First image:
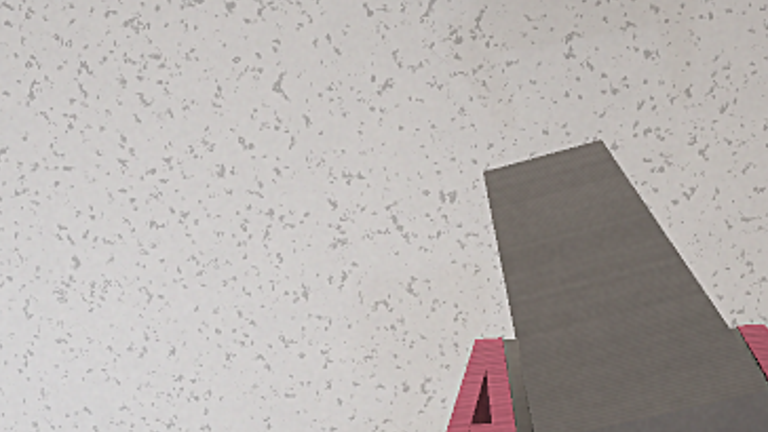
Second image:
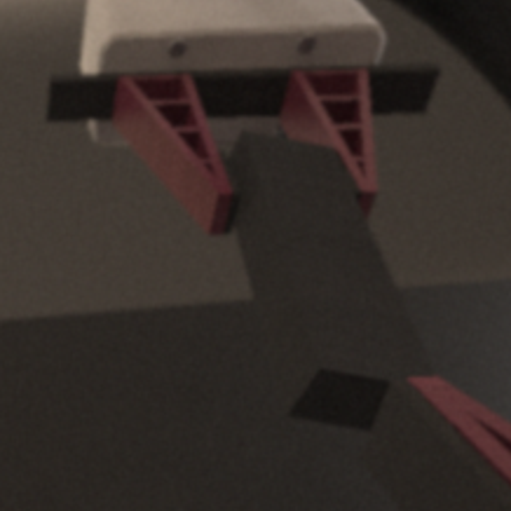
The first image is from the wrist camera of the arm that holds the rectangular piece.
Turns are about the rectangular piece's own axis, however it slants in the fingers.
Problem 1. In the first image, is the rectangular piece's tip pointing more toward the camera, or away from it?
Away
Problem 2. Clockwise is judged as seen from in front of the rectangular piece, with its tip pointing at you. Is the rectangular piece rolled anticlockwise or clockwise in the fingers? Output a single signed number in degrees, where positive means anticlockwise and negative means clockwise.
-12.2
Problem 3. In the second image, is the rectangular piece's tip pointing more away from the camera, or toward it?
Toward
